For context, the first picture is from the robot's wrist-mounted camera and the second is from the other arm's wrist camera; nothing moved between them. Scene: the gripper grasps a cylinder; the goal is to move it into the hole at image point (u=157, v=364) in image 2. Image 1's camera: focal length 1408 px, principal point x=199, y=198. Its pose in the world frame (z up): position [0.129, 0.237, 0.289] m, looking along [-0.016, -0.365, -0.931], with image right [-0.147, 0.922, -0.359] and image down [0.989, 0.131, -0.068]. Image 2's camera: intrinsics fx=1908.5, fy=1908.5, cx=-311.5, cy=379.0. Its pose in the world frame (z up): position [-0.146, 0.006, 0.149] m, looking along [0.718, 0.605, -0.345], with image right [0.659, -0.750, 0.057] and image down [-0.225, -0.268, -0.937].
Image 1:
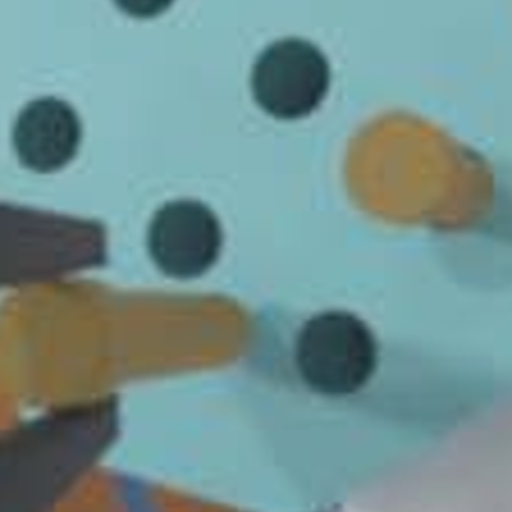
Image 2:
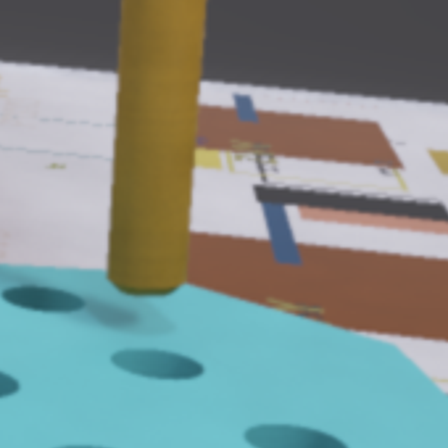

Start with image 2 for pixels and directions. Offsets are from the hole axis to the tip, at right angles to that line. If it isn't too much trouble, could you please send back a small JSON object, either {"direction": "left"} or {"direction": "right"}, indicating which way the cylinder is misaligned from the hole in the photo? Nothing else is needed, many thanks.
{"direction": "left"}

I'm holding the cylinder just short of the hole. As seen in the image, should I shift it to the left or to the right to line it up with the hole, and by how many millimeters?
To the right, 4 mm
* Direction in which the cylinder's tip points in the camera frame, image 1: [0.28, 0.07, 0.96]
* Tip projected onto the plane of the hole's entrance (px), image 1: x=230, y=329
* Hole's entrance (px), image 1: x=184, y=238

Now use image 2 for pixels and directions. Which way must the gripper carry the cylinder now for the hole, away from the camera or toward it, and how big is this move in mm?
Toward the camera, 19 mm.
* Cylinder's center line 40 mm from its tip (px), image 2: x=160, y=59
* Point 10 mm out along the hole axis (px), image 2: x=165, y=306
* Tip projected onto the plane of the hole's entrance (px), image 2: x=139, y=327
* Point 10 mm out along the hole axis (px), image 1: x=163, y=236
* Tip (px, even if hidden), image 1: x=216, y=330
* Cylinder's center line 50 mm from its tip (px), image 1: x=122, y=337
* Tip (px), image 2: x=145, y=289

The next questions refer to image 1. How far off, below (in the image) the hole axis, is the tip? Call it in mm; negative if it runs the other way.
16

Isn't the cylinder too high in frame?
No

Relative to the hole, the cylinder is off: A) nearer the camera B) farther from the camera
A

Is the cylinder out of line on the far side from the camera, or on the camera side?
On the camera side, 10 mm.
